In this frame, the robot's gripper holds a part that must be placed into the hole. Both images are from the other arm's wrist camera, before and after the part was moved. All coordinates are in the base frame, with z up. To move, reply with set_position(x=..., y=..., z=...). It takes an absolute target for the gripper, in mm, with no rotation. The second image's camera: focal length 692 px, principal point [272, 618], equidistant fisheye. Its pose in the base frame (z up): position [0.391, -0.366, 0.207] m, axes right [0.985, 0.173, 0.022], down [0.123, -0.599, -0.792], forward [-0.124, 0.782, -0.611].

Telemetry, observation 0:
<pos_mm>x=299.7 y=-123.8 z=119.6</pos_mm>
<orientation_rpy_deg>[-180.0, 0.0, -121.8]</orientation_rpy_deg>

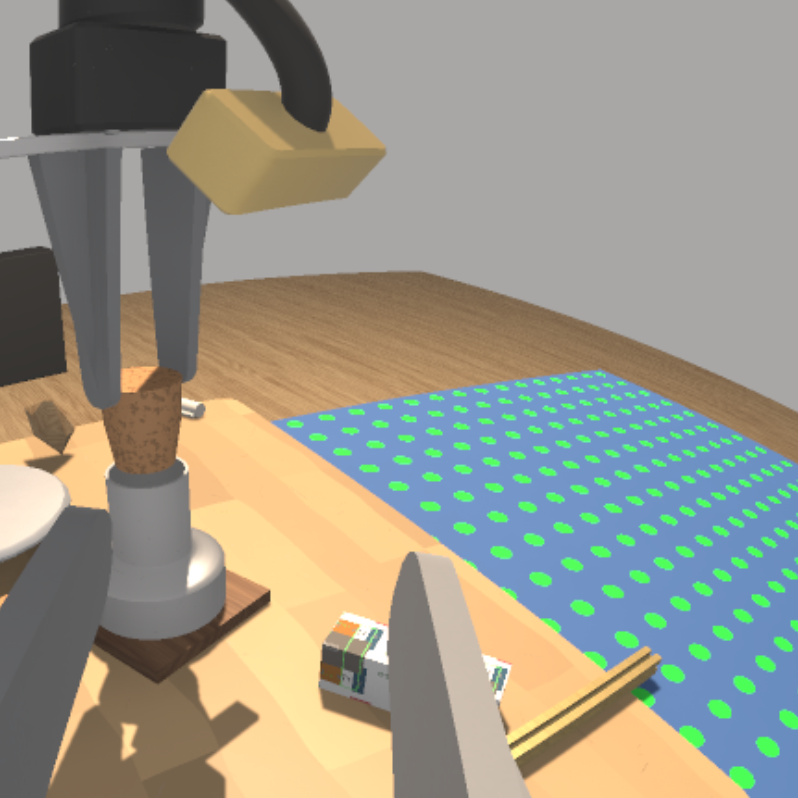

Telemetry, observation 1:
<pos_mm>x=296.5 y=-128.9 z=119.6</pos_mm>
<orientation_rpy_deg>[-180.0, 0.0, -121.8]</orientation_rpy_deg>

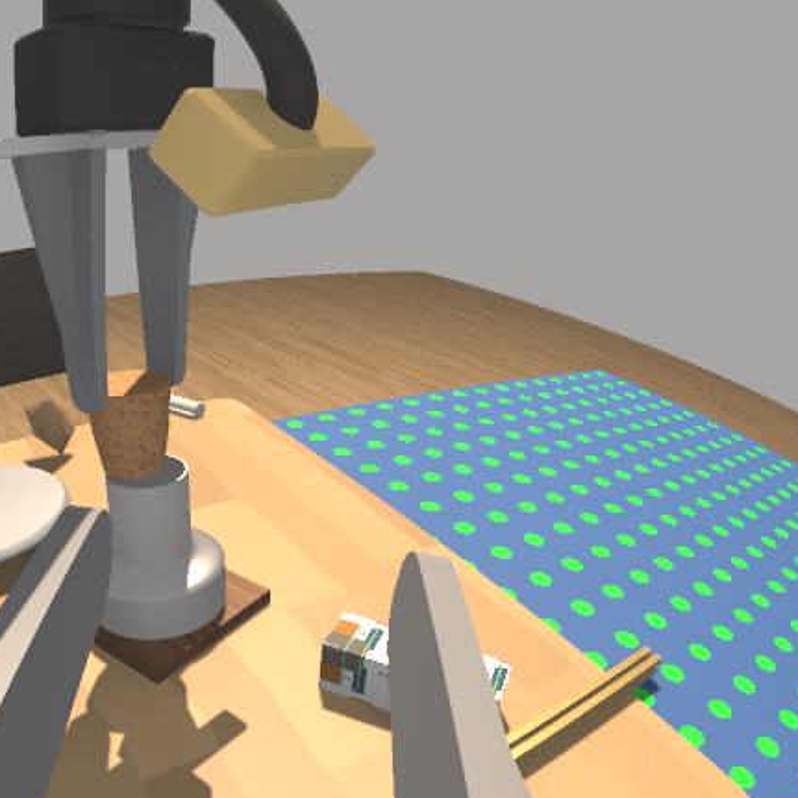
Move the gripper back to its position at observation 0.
set_position(x=299.7, y=-123.8, z=119.6)
